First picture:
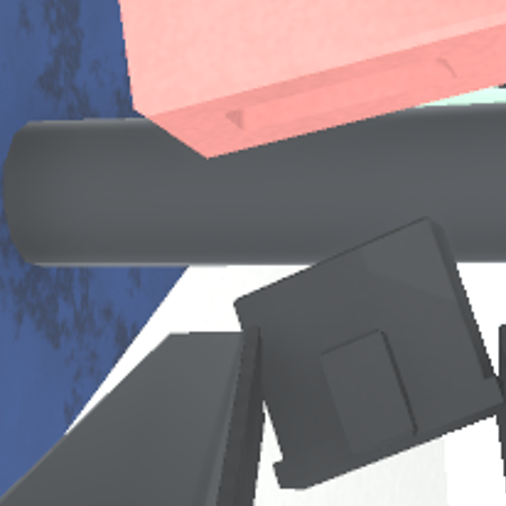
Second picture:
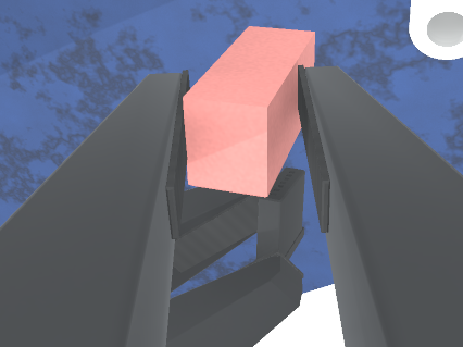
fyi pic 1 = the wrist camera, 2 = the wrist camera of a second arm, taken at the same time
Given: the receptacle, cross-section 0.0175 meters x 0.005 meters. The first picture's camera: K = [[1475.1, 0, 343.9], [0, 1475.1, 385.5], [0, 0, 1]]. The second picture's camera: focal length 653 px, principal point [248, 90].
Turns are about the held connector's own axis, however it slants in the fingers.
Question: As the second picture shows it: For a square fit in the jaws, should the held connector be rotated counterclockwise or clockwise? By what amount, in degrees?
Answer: counterclockwise, 20°
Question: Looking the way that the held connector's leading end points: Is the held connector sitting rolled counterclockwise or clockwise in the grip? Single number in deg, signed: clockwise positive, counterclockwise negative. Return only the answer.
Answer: -20
